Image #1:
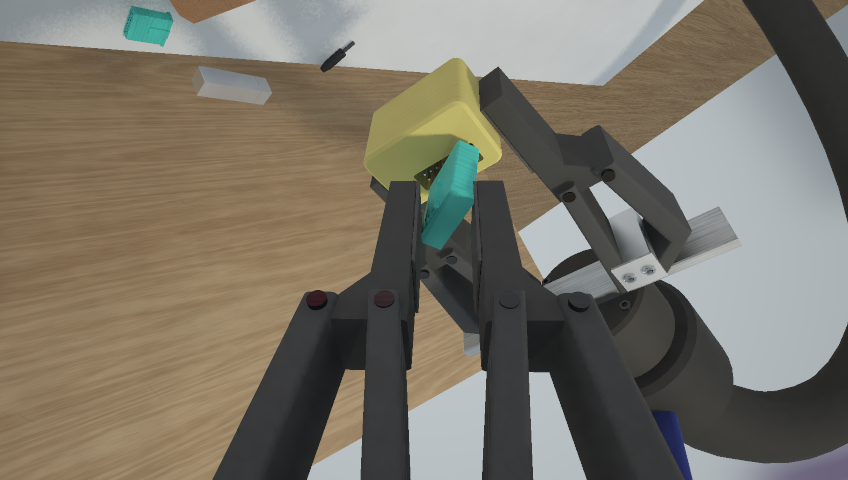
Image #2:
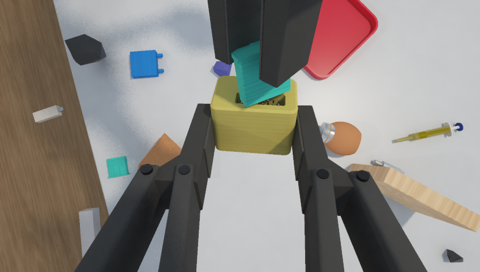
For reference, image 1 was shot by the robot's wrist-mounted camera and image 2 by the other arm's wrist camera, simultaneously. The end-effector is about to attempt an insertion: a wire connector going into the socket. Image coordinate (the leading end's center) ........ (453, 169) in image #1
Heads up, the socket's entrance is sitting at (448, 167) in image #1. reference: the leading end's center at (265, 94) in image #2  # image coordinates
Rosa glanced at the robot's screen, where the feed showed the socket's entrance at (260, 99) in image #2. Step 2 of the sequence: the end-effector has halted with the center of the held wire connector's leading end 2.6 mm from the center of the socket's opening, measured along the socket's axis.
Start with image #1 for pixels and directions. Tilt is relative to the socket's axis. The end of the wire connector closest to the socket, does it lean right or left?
It leans right.
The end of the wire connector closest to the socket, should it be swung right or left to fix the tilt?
It should be swung left.
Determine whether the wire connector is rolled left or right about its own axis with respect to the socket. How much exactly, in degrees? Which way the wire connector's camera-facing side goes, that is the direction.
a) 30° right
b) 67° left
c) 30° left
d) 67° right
c
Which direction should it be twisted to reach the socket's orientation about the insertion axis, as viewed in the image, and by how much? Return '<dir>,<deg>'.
clockwise,30
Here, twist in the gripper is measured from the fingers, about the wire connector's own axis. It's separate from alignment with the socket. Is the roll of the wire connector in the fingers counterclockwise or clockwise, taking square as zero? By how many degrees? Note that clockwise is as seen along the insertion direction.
25° clockwise
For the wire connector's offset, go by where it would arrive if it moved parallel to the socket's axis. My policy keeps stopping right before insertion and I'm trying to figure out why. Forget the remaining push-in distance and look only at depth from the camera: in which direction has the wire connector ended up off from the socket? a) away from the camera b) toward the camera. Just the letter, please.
b
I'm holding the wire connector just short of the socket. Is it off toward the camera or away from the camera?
It's off toward the camera.
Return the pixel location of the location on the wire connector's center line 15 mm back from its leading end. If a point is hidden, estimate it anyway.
(448, 200)
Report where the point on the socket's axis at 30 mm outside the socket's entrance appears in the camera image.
(448, 230)
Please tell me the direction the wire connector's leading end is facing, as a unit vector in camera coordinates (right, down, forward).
[0.14, -0.73, 0.67]
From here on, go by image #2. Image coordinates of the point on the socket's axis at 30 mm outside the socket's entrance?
(262, 39)
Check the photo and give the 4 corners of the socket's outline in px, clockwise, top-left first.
(236, 92), (285, 95), (285, 105), (234, 103)
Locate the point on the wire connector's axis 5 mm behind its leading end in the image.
(264, 85)
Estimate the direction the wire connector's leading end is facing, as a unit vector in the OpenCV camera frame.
[0.14, 0.71, 0.69]
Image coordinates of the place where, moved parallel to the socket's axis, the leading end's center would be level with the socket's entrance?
(265, 99)
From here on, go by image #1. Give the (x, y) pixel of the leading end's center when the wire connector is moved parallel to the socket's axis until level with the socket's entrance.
(453, 164)
